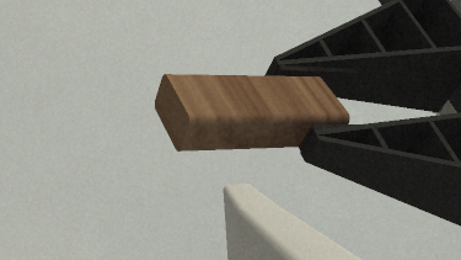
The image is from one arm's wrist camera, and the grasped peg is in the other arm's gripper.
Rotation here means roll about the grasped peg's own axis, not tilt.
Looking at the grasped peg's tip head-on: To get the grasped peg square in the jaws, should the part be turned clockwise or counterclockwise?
Clockwise
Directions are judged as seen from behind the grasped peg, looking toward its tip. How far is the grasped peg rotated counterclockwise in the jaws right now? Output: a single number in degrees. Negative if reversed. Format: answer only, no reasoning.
-7.9
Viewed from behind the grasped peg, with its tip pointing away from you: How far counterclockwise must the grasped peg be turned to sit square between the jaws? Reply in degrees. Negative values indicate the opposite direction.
7.9
